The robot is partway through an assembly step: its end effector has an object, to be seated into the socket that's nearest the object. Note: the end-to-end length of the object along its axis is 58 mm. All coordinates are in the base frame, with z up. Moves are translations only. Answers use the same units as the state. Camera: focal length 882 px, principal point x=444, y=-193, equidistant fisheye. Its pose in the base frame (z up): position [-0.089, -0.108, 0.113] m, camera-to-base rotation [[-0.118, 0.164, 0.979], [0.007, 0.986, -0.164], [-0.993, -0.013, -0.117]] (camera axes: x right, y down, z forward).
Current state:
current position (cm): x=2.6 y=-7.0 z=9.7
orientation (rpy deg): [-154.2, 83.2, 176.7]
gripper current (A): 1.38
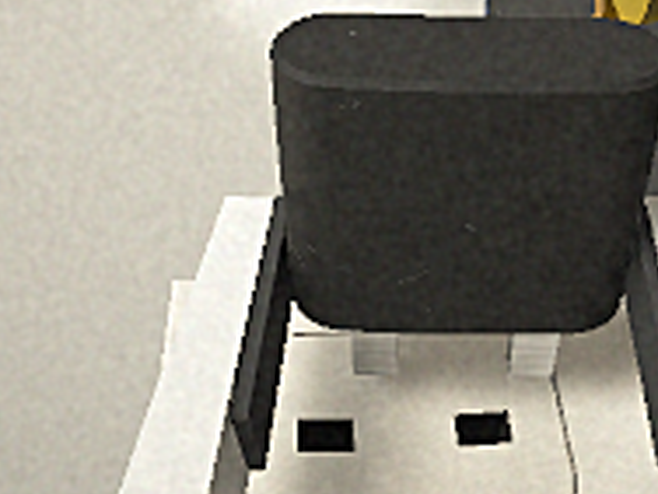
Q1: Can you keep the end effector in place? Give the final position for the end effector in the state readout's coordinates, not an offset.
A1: x=2.6 y=-7.0 z=9.7
